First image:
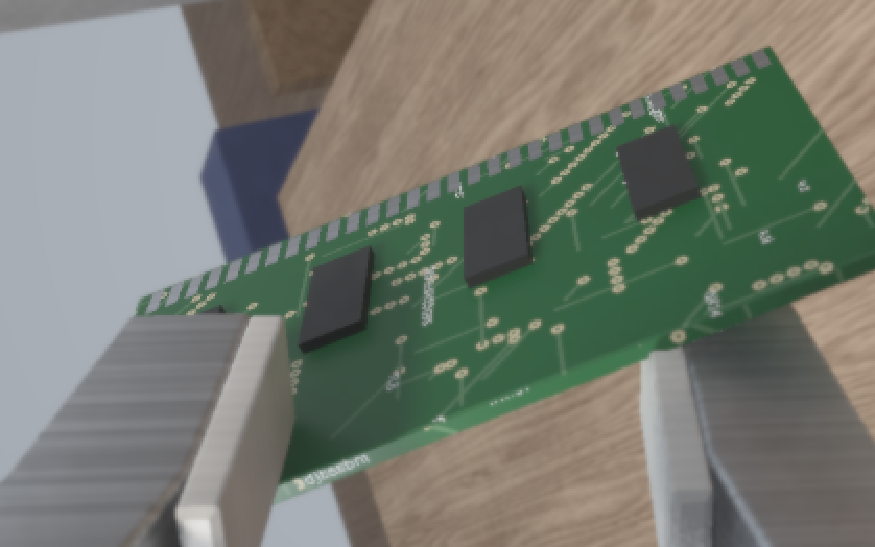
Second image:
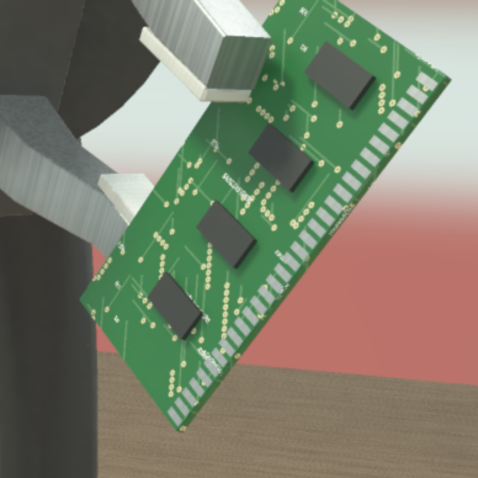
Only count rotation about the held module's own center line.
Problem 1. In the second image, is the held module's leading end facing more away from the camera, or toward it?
toward

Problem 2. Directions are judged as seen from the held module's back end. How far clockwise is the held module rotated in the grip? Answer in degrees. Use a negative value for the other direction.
-22

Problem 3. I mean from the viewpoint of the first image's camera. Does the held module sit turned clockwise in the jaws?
no

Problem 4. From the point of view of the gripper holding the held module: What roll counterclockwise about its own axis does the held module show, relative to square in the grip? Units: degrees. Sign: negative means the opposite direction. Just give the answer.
22

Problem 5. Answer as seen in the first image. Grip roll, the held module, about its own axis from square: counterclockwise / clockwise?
counterclockwise
